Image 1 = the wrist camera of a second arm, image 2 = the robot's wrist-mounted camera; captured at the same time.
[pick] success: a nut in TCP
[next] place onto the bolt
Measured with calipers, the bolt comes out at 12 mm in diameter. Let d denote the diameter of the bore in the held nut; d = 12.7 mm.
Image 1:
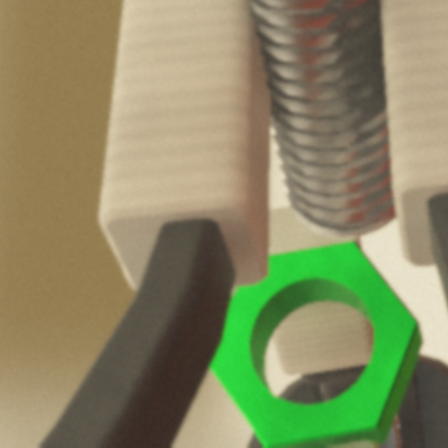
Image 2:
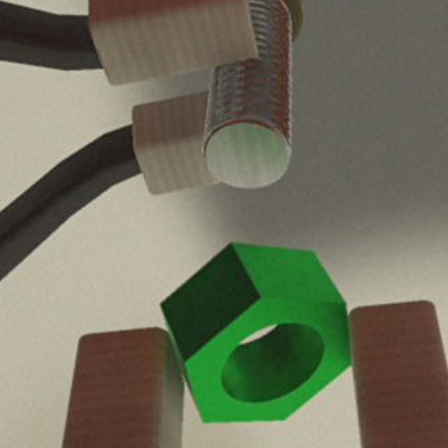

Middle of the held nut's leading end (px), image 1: [311, 339]
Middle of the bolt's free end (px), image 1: [351, 190]
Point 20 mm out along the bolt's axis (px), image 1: [374, 317]
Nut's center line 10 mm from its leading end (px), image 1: [323, 359]
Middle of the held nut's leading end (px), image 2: [243, 307]
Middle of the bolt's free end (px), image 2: [247, 156]
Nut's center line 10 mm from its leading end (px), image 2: [273, 362]
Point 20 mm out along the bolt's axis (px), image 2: [241, 261]
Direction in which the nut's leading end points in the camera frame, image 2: [-0.43, -0.64, 0.63]
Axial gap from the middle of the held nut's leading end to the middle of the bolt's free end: 21.2 mm
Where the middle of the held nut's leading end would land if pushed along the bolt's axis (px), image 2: [249, 194]
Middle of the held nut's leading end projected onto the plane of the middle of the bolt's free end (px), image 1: [280, 205]
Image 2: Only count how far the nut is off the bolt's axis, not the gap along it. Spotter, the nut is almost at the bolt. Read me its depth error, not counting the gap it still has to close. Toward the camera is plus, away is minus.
-6.6 mm
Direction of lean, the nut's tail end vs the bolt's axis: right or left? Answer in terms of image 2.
Right
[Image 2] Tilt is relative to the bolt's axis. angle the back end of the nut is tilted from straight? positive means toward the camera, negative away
+5°
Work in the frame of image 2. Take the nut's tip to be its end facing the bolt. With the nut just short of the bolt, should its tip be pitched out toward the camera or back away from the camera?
Out toward the camera
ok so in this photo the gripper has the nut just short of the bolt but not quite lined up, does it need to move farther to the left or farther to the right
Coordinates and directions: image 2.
farther to the left
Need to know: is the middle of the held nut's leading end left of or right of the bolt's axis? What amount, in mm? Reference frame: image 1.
Left, 6.6 mm
